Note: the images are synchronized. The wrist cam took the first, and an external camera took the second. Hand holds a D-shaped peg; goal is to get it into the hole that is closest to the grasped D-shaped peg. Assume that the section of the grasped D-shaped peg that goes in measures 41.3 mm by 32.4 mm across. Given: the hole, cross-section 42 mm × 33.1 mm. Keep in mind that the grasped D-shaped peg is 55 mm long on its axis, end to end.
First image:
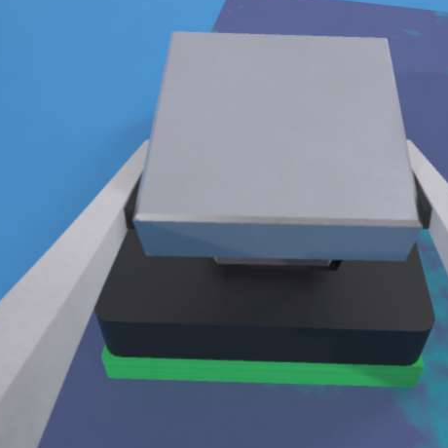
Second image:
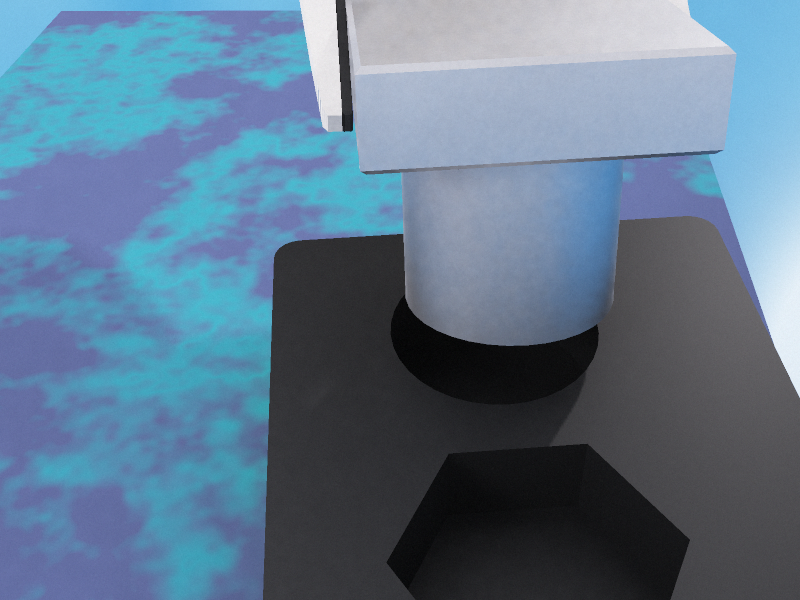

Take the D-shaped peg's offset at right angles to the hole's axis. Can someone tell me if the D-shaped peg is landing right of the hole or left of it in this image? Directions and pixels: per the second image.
It's landing right of it.
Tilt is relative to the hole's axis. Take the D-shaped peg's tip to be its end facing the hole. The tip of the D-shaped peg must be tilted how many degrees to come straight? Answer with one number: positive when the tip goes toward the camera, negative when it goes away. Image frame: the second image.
-13°
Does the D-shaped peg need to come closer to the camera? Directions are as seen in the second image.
Yes.
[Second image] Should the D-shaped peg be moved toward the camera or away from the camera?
toward the camera
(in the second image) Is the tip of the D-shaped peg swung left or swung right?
It's swung right.
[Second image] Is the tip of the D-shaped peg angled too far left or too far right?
Too far right
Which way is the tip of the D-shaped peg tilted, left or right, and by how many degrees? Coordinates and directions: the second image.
Right, 2 degrees
